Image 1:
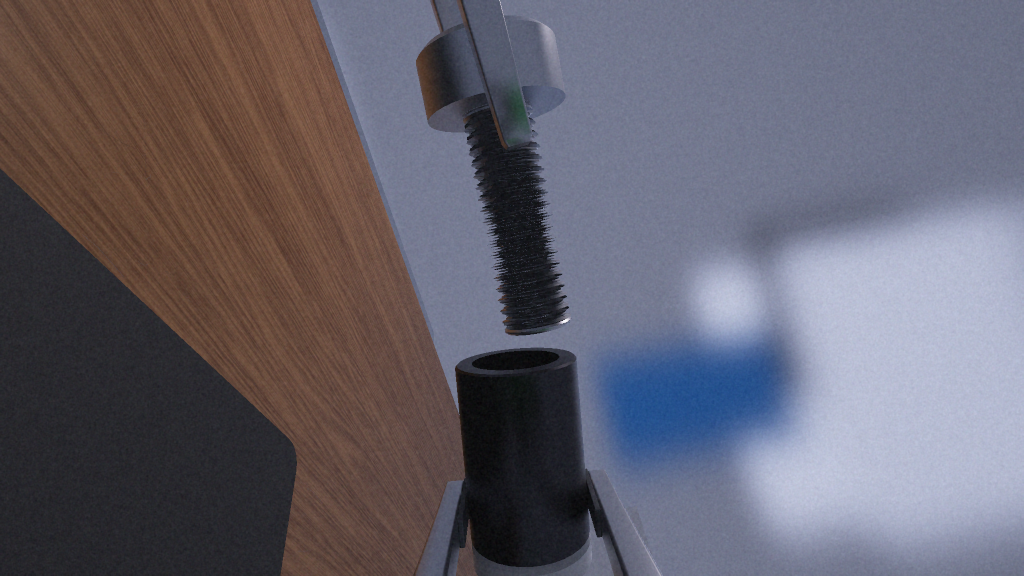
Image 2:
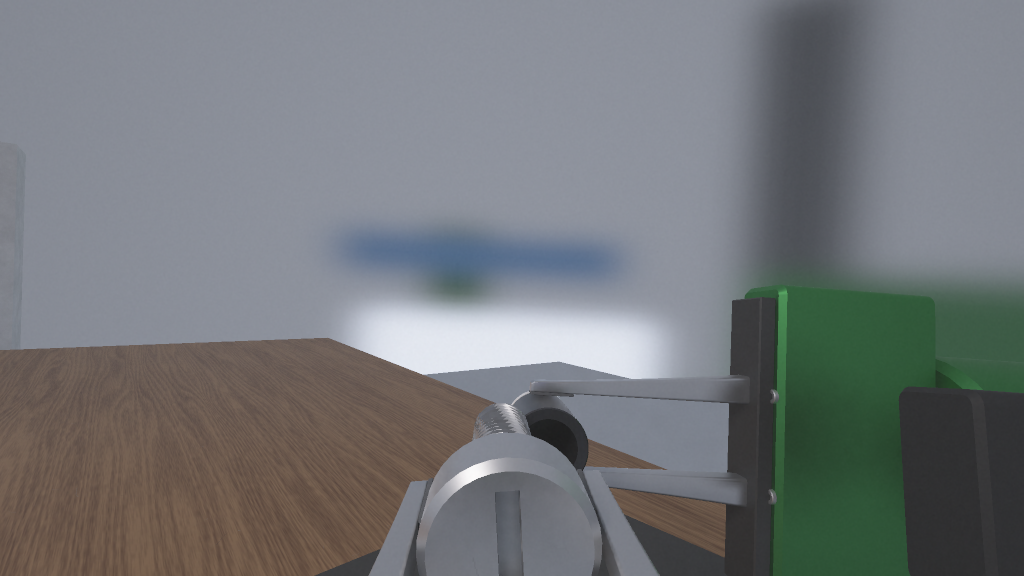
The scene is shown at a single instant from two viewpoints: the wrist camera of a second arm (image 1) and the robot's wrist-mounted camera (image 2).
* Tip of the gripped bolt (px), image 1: [538, 327]
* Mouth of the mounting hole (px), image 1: [515, 359]
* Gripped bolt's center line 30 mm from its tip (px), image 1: [513, 196]
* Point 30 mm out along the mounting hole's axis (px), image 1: [502, 207]
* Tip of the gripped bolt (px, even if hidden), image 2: [500, 428]
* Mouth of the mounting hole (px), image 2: [548, 449]
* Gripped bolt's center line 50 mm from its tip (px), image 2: [507, 516]
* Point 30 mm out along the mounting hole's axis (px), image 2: [560, 481]
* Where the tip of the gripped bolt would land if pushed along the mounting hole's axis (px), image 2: [500, 426]
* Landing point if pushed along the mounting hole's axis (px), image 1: [539, 344]
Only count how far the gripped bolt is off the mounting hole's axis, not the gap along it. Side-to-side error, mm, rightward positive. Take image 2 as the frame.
-14 mm
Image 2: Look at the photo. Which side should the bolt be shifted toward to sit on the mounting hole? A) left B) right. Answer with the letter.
B
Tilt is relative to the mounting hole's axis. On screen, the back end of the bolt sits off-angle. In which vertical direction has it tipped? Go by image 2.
Down
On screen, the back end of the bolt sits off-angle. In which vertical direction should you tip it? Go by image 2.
Up
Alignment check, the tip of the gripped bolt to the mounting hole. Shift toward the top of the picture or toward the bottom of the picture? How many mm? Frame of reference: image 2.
Down, 7 mm
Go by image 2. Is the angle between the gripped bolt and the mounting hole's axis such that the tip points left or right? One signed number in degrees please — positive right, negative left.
-1.4
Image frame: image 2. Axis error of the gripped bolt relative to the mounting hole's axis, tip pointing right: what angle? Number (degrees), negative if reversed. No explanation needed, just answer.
-1.4
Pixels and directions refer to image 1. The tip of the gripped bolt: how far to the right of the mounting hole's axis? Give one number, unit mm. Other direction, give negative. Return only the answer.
5
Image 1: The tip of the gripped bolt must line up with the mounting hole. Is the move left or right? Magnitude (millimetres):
Left, 5 mm
